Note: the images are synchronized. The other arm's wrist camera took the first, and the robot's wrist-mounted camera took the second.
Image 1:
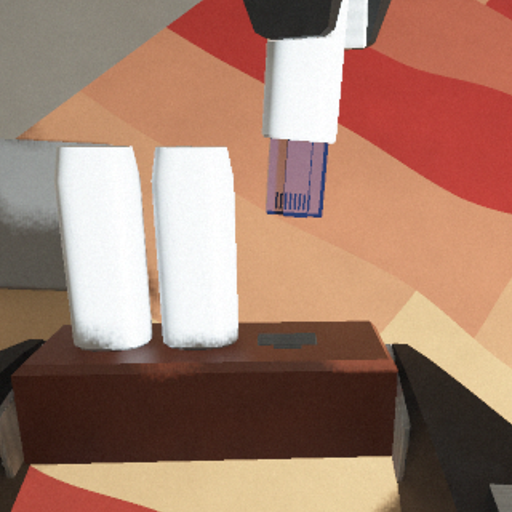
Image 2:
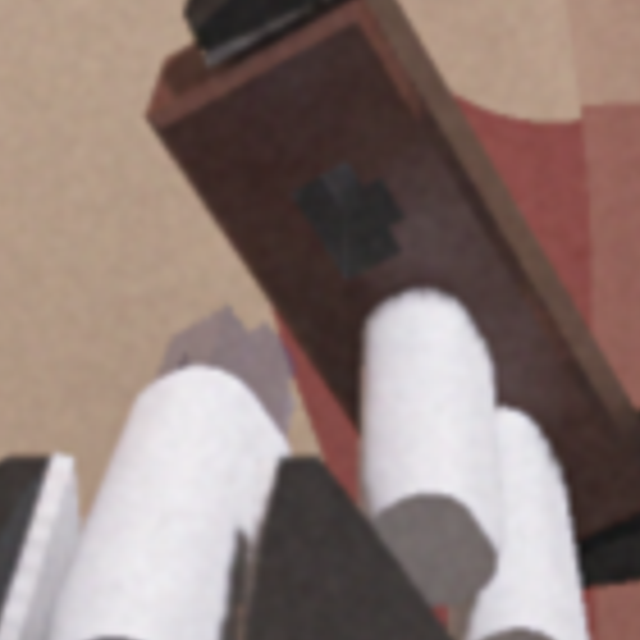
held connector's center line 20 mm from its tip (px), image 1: [300, 114]
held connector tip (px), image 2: [234, 366]
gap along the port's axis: 24 mm
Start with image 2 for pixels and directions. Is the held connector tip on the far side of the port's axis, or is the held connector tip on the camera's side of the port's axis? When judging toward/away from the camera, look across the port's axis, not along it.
far side
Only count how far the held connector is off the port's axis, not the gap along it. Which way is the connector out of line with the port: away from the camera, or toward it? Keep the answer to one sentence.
It is out of line away from the camera.
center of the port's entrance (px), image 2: [347, 222]
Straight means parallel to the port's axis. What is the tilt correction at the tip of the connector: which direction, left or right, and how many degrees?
Left, 3°
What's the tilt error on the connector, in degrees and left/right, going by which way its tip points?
3° right
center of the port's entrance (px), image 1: [287, 338]
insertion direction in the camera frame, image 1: [0.00, 0.95, 0.31]
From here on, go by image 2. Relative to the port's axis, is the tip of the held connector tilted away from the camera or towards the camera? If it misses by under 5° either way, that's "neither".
neither
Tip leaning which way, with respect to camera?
Away from the camera.
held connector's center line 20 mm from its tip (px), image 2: [202, 471]
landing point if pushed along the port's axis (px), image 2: [252, 255]
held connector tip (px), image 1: [293, 214]
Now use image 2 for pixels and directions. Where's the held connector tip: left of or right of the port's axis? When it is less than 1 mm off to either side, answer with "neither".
left
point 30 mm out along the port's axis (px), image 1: [286, 191]
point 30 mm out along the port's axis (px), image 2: [339, 361]
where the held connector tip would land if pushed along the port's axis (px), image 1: [293, 322]
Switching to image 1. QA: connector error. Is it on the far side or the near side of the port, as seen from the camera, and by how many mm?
Far side, 11 mm
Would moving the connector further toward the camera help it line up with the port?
Yes
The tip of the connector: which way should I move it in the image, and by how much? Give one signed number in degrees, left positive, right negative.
-4°
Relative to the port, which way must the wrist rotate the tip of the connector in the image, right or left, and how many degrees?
Right, 4 degrees
